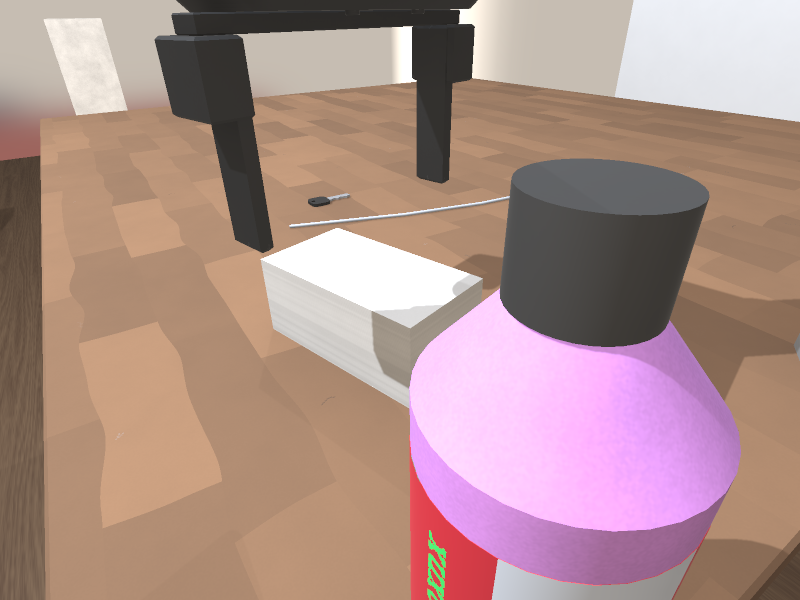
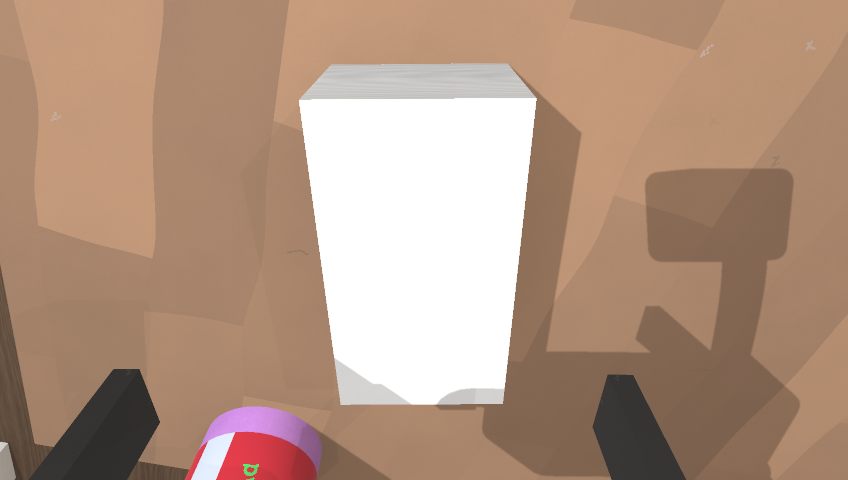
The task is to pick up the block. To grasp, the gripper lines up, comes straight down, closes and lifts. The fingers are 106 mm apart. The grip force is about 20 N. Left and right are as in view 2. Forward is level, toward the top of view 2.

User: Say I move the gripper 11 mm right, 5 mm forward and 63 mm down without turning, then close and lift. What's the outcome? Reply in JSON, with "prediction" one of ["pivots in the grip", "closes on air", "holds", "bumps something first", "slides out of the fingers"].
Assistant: {"prediction": "holds"}

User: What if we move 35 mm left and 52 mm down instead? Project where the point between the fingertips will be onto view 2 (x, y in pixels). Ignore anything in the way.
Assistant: (283, 272)

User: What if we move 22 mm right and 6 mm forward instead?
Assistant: (470, 376)
